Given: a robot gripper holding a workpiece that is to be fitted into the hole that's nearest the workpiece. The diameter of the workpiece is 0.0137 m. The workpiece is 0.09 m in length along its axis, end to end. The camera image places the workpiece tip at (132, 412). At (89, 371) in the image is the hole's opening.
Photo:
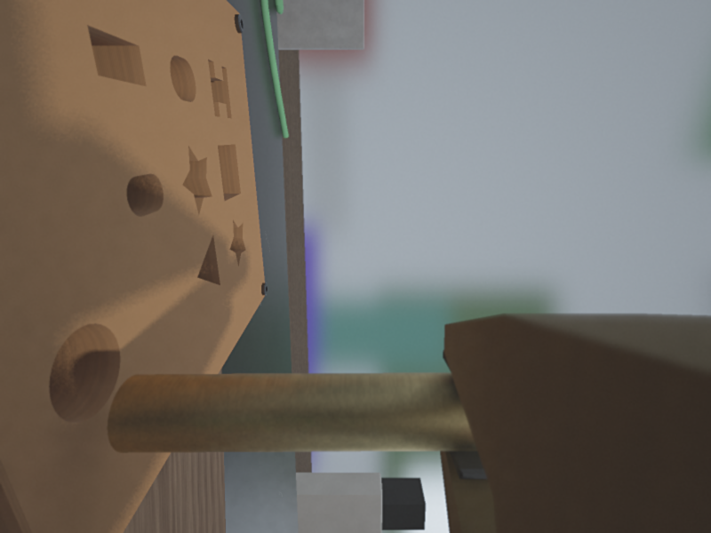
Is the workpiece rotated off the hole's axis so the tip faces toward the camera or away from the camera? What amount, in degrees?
0°

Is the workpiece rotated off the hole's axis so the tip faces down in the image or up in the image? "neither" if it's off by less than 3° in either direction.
neither

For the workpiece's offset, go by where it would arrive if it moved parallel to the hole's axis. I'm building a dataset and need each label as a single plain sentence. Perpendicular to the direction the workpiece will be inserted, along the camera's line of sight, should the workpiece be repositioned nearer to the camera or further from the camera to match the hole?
It should be repositioned nearer to the camera.

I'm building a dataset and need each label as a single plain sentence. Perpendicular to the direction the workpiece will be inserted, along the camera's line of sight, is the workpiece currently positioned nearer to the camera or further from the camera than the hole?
It is positioned further from the camera.
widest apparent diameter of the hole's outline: 103 px
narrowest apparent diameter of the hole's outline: 66 px
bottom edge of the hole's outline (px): (77, 422)
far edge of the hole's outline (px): (118, 373)
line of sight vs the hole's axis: 55°
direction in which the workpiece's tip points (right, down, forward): [-1.00, 0.01, 0.00]
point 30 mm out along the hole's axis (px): (249, 371)
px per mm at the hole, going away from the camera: 3.7
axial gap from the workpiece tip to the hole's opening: 8 mm
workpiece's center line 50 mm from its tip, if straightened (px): (398, 412)
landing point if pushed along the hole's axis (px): (90, 412)
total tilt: 0°
